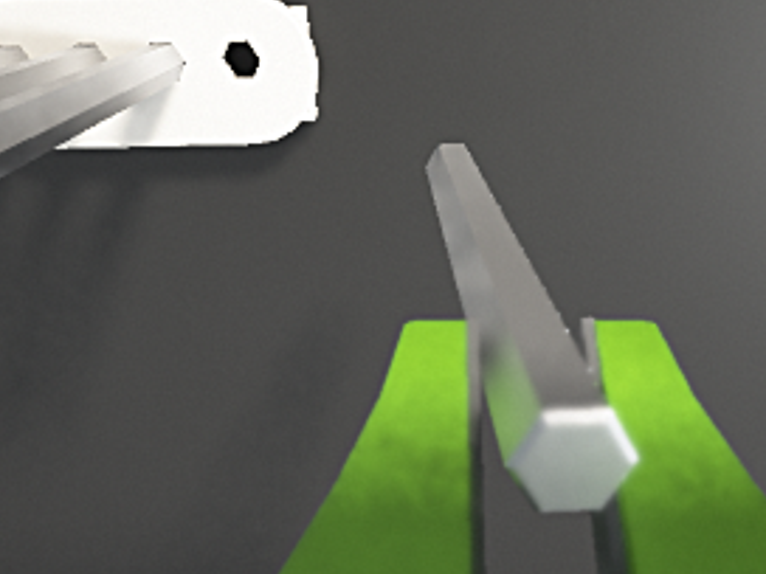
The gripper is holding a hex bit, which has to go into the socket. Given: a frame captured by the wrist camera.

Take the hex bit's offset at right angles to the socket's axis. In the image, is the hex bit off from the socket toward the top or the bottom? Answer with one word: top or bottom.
bottom

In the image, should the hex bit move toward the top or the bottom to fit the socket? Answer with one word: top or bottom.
top

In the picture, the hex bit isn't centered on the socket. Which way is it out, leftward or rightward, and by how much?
Rightward, 40 mm

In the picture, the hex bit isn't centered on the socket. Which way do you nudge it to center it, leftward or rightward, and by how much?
Leftward, 40 mm

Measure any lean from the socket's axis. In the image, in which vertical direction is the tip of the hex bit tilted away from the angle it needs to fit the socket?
Down

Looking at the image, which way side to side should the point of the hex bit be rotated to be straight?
Right

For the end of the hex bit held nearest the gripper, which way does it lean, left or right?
right
